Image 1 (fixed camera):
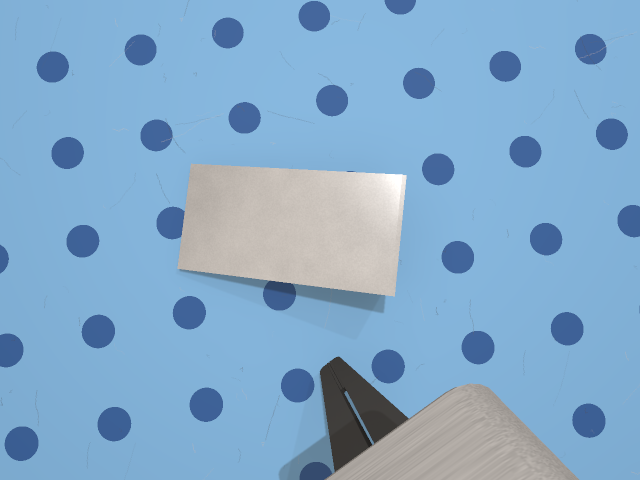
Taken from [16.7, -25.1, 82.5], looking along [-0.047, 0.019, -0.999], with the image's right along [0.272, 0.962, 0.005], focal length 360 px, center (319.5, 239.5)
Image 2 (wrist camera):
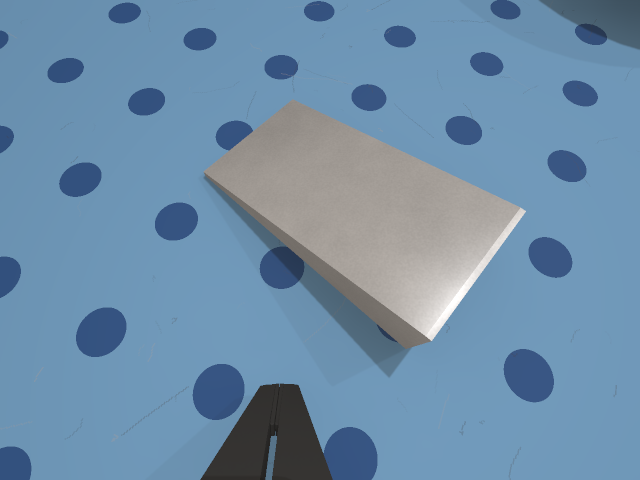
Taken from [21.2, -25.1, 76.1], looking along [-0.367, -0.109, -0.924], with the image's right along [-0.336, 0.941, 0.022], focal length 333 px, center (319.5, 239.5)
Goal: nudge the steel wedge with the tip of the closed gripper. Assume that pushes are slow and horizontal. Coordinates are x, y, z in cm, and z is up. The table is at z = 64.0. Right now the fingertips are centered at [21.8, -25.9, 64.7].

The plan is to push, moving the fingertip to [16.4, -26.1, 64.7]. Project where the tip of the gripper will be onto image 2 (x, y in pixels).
[331, 236]

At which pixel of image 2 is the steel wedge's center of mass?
[371, 218]

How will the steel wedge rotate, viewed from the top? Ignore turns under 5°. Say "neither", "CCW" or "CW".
CW

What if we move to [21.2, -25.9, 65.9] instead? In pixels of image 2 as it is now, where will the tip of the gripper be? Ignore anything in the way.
[284, 368]

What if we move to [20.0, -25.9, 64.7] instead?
[301, 331]
